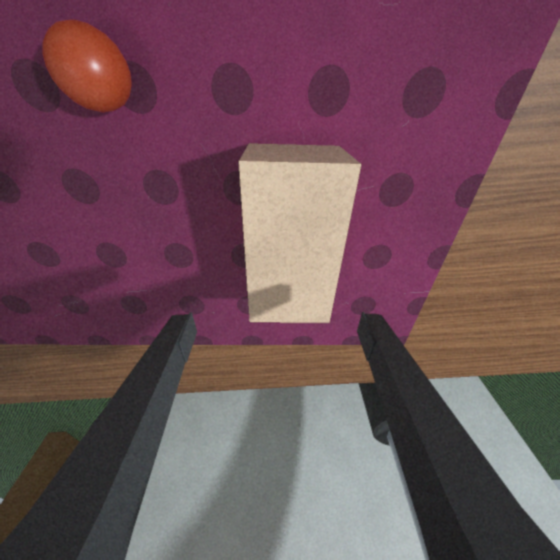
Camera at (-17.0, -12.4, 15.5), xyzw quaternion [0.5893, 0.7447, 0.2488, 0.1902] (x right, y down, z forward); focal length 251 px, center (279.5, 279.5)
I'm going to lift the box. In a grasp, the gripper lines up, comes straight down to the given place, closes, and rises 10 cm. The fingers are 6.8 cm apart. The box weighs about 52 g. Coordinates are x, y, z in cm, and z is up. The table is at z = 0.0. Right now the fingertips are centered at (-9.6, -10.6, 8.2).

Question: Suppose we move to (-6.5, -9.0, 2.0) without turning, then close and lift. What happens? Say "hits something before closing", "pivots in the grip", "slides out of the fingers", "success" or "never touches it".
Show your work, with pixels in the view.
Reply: Open fingertips: (240, 291) and (338, 291)
Their height above the table: 2.0 cm
Way in: clear.
The fingers overlap it by 2.5 cm from their tips.
Width at the pads: 4.9 cm
Once gripped, the pads press on it head-on.
Weight: about 52 g
Center of mass: (291, 239), 4.4 cm horizontally from the middle of where it's gripped
The pads can hold that.
Answer: success
